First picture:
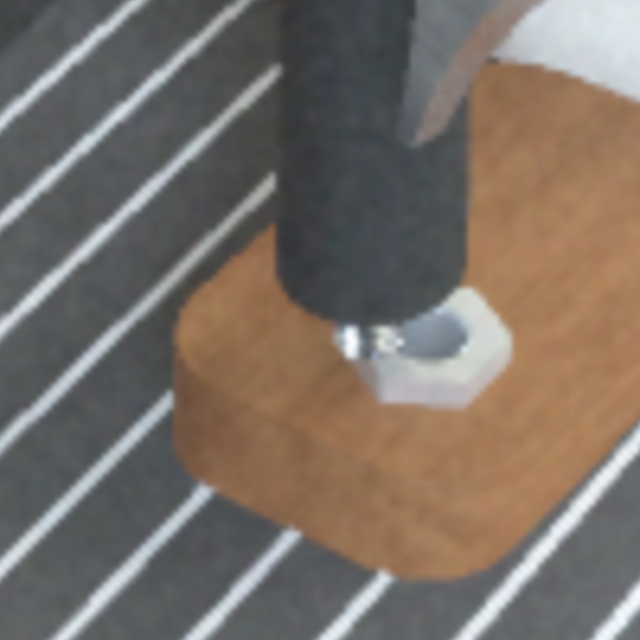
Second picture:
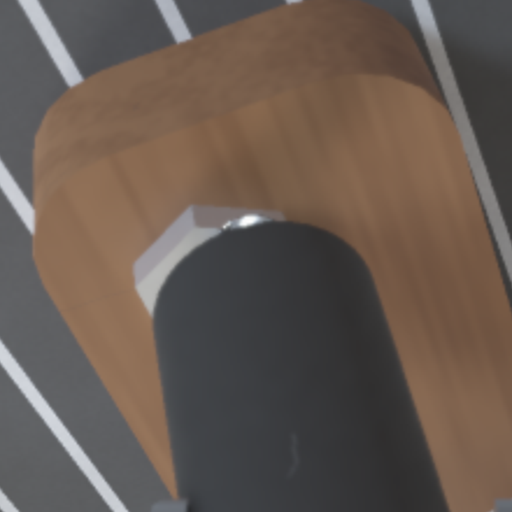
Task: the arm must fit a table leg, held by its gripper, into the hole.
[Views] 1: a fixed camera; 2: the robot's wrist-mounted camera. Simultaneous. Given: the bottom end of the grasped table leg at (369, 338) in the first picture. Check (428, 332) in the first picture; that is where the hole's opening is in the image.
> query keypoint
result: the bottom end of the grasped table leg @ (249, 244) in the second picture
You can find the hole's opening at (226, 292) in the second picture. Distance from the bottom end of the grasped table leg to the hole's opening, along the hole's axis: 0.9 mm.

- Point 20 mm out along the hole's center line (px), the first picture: (444, 193)
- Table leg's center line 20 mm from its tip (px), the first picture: (371, 204)
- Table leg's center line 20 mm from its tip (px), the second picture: (280, 373)
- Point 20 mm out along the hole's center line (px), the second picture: (252, 433)
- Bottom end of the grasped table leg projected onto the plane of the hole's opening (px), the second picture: (248, 239)
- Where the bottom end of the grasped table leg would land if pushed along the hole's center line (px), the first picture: (368, 344)
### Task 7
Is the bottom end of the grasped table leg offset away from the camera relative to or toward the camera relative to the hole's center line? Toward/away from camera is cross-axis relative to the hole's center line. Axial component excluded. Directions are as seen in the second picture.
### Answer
Toward
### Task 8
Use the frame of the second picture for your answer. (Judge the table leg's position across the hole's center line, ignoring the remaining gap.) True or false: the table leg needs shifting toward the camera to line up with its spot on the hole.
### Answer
False
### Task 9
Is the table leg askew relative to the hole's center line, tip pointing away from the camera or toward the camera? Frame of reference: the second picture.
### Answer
Away
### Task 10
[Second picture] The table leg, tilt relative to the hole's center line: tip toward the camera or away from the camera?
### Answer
Away
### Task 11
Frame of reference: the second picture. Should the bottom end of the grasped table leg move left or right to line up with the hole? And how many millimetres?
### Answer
3.3 mm left
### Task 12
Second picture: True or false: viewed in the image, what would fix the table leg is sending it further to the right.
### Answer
False
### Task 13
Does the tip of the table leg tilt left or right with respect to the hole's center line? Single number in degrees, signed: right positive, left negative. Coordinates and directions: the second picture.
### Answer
-1
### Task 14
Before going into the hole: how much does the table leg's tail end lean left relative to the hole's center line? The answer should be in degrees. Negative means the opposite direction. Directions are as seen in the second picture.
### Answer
-1
